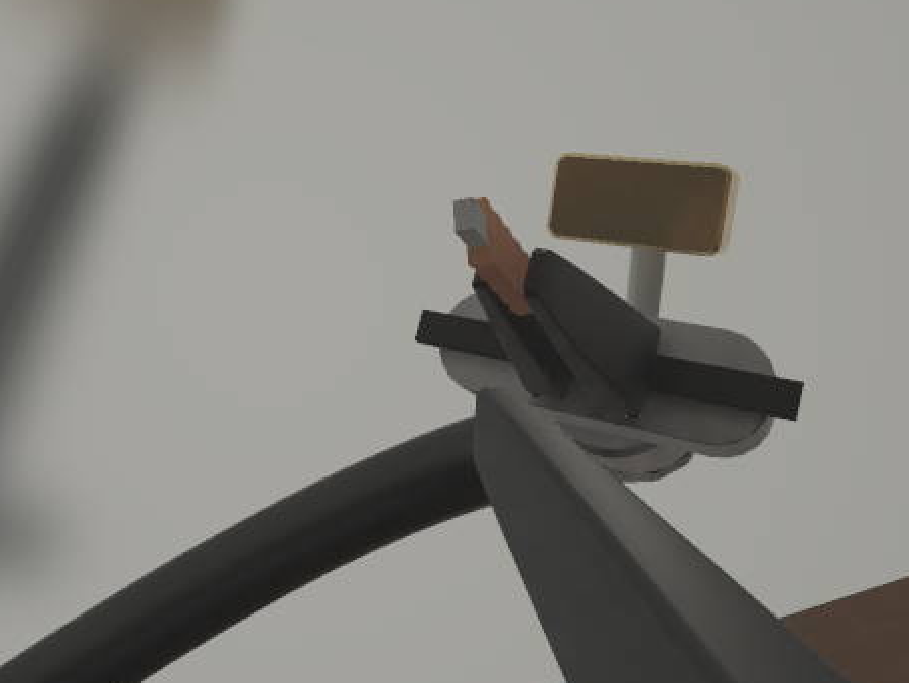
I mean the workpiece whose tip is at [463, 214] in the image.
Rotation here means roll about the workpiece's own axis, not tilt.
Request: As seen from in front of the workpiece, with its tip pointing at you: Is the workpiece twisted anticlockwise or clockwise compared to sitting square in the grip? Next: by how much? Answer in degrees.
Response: 18.9° anticlockwise
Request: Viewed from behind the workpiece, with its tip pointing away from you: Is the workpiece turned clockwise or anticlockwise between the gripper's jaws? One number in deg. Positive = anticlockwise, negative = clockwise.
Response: -18.9
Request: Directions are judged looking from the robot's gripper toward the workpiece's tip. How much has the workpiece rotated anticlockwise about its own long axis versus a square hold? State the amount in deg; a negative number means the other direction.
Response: -18.9
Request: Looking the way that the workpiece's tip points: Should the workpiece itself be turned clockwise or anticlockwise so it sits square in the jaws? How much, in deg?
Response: 18.9° anticlockwise
